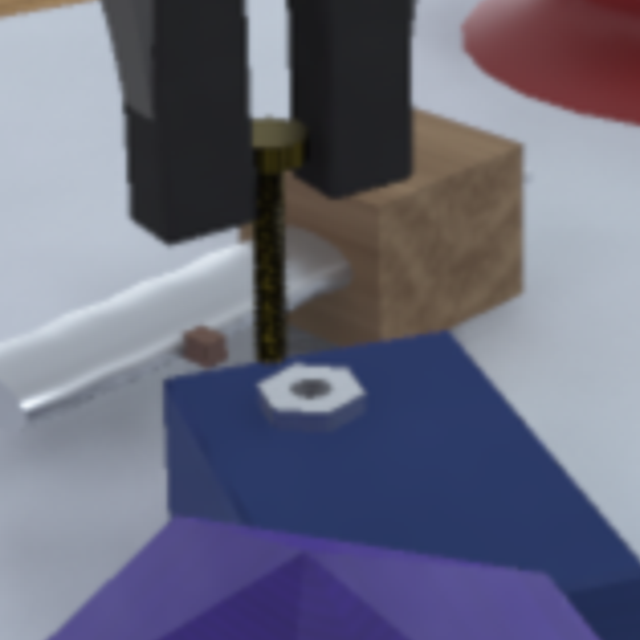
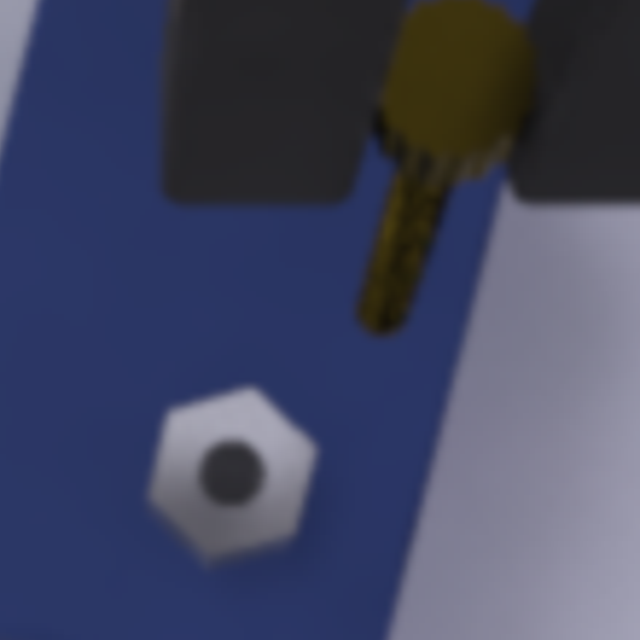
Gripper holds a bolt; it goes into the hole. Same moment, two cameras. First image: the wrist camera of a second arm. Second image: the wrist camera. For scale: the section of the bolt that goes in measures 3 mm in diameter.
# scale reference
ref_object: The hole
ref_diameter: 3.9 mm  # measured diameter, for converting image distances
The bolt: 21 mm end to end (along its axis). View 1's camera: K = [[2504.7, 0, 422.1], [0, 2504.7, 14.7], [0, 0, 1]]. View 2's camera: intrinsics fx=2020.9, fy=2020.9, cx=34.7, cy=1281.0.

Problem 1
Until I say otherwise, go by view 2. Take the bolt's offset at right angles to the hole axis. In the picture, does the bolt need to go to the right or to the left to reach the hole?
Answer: It needs to go to the left.
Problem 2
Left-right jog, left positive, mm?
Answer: 5.5 mm
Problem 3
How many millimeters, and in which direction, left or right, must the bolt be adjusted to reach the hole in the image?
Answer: 5.5 mm, left
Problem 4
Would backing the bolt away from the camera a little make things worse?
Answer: Yes
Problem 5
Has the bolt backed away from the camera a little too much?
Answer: Yes
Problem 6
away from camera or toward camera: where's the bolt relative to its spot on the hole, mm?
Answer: away from camera, 7.3 mm
